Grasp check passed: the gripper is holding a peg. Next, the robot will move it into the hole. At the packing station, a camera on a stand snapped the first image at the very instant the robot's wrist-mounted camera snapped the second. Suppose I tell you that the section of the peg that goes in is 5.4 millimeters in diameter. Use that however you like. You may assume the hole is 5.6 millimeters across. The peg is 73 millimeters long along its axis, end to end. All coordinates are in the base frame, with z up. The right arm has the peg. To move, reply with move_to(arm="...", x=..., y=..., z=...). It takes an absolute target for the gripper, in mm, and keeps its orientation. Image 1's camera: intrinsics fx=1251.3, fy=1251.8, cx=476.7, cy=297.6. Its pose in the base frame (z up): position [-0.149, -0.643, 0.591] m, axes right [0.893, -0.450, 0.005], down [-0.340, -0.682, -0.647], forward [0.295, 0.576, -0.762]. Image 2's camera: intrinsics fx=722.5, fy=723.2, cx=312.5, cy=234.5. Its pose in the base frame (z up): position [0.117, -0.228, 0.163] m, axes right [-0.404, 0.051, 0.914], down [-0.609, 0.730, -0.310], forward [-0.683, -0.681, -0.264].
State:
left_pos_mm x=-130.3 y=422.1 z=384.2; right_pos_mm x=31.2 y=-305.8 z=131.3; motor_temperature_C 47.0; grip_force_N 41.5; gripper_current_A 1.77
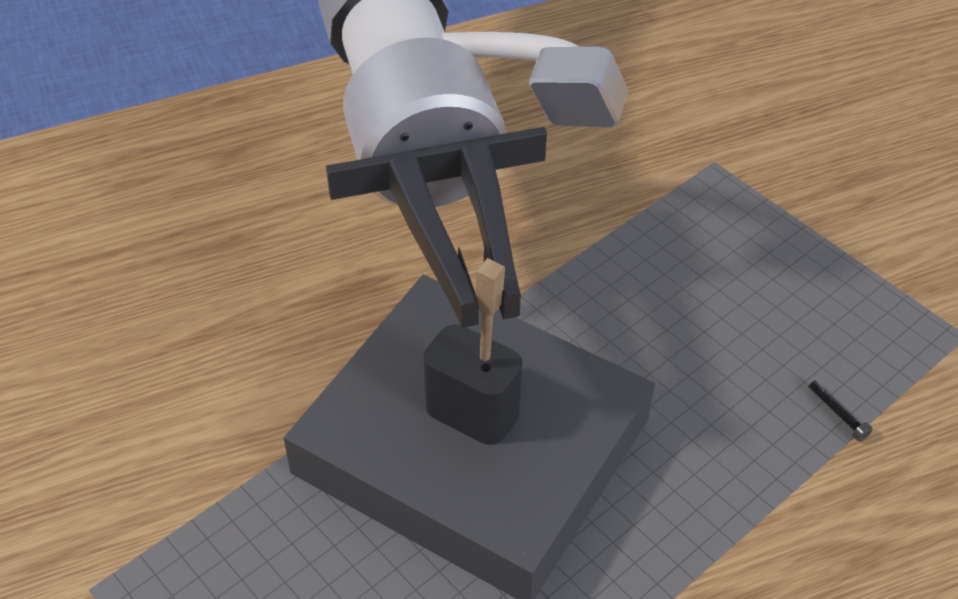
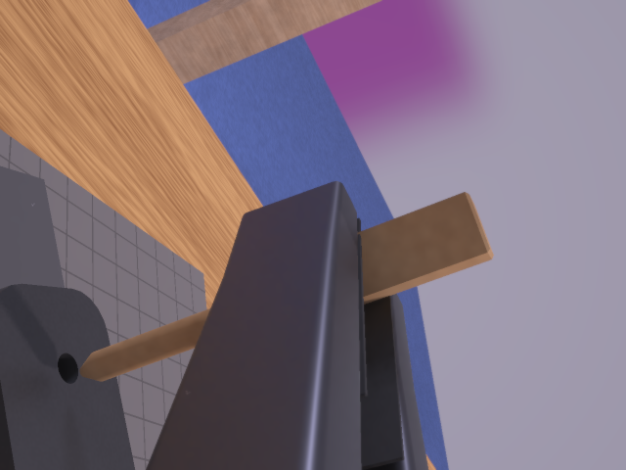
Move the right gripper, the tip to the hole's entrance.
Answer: move_to(arm="right", x=30.9, y=-307.9, z=127.4)
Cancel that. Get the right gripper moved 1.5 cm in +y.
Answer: move_to(arm="right", x=31.2, y=-290.8, z=131.3)
